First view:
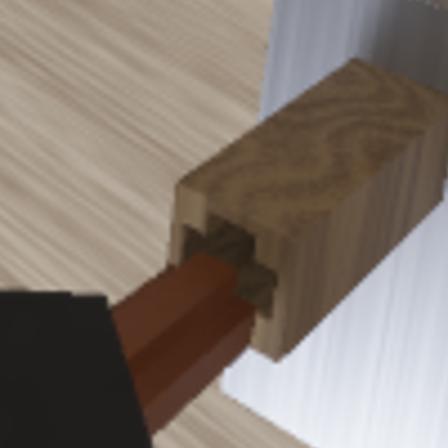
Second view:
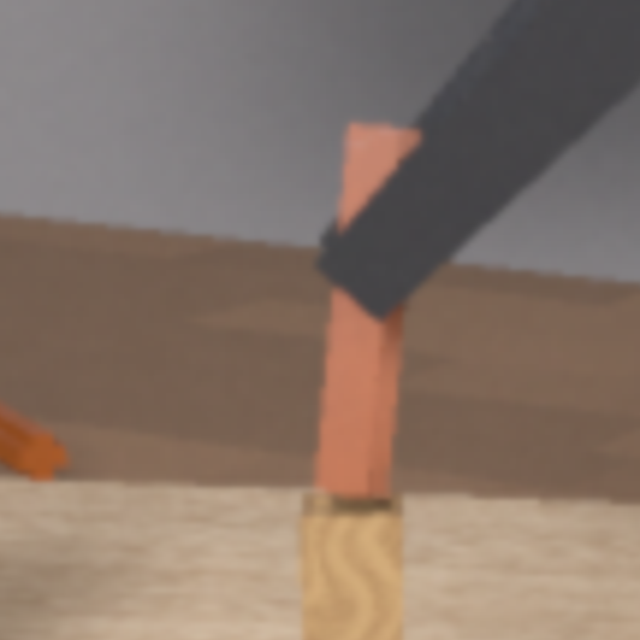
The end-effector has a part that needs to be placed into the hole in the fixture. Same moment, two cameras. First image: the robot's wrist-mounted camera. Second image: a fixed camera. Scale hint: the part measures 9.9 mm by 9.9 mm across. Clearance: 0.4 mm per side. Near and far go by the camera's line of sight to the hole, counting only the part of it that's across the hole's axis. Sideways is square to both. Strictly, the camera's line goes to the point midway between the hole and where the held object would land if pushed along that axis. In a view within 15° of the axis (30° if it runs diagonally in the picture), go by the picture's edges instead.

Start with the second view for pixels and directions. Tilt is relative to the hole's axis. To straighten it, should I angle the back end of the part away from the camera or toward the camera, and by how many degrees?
Toward the camera, 9 degrees

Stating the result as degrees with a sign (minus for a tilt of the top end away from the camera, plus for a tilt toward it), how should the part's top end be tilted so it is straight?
+9°

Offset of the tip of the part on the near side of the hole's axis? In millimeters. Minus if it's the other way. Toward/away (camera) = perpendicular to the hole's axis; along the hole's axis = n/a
3

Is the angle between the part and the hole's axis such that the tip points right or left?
left

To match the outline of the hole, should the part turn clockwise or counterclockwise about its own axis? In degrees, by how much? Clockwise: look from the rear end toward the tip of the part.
1° counterclockwise
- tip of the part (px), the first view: (209, 305)
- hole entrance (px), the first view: (226, 271)
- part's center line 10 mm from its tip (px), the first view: (162, 344)
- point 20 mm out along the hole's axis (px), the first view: (106, 371)
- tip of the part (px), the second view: (351, 493)
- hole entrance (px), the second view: (352, 504)
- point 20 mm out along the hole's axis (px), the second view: (352, 363)
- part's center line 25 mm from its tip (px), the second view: (367, 313)
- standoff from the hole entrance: 2 mm
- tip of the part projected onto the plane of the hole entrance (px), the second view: (351, 509)
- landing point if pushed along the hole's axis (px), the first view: (221, 294)

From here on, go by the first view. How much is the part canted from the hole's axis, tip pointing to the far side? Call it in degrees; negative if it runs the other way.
11

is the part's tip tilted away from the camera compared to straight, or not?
yes
